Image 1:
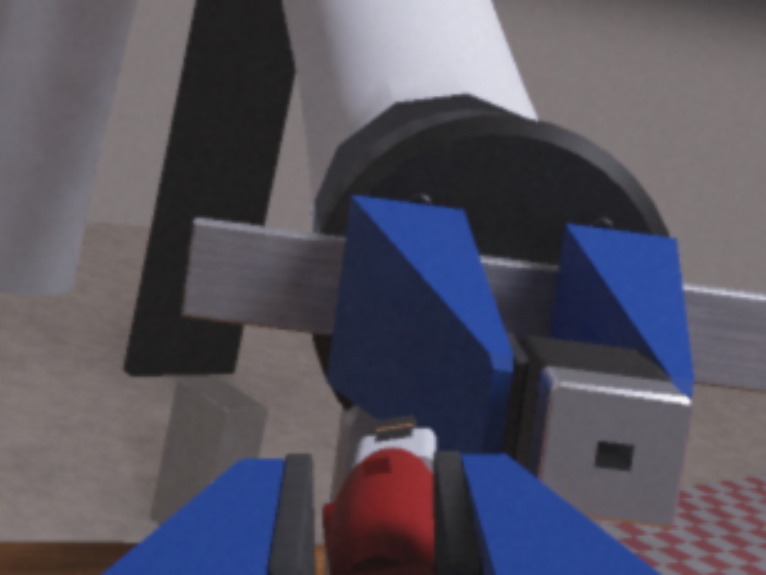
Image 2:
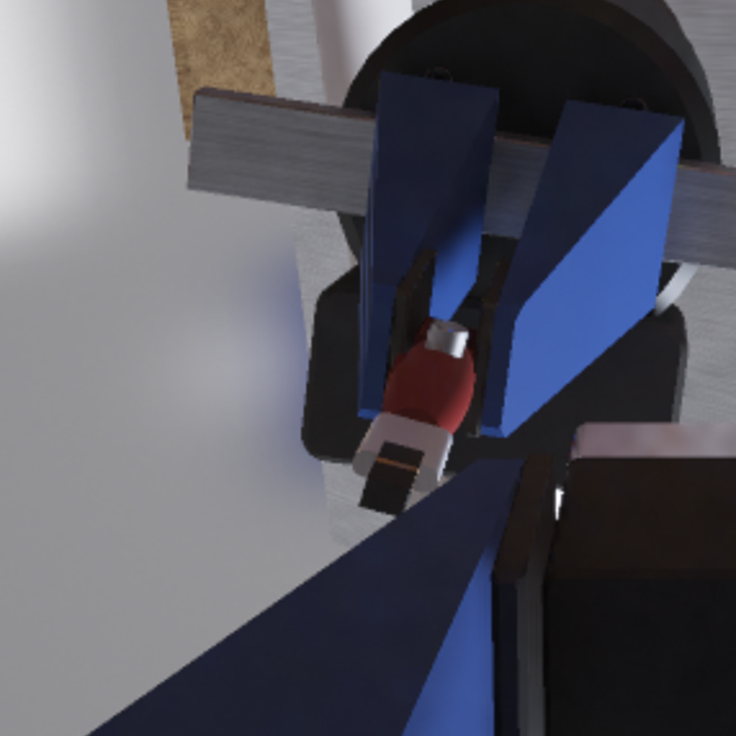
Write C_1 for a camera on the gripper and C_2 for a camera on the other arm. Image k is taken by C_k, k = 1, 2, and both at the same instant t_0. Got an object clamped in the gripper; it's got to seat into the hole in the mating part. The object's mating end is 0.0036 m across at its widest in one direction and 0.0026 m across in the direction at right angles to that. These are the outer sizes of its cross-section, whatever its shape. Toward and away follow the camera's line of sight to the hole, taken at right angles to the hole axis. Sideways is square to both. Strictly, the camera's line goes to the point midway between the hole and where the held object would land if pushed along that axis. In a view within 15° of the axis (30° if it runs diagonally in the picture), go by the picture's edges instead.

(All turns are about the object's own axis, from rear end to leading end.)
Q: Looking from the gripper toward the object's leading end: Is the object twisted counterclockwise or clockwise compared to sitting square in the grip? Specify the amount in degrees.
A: counterclockwise, 8°
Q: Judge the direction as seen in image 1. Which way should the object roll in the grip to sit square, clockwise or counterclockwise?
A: clockwise
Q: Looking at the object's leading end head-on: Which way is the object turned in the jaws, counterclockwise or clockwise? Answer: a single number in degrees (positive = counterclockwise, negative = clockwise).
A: -8
